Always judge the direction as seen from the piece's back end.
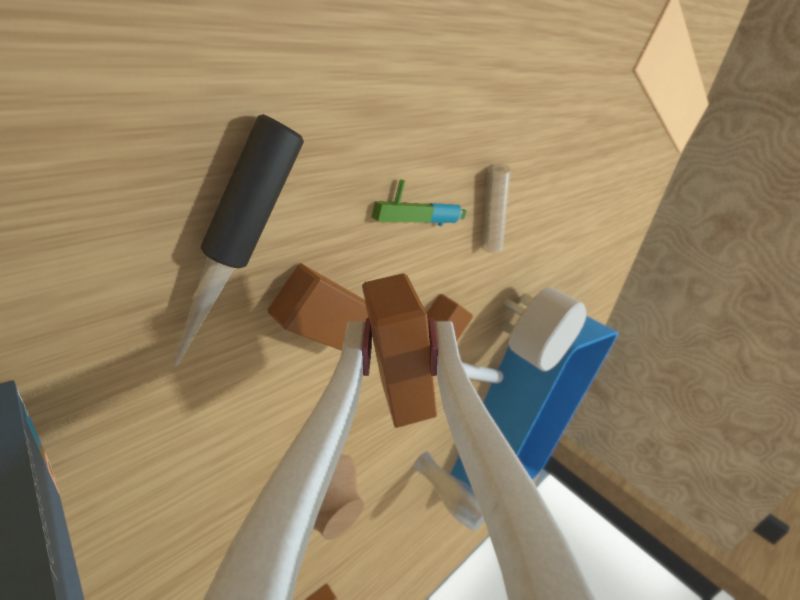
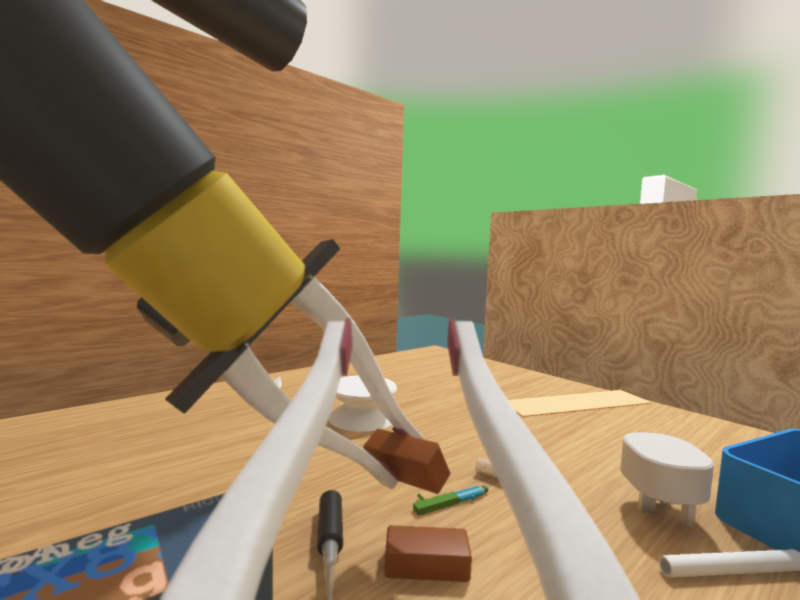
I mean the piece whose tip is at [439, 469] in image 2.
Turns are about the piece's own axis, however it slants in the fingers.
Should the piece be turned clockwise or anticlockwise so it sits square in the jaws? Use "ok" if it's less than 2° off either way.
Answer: Clockwise
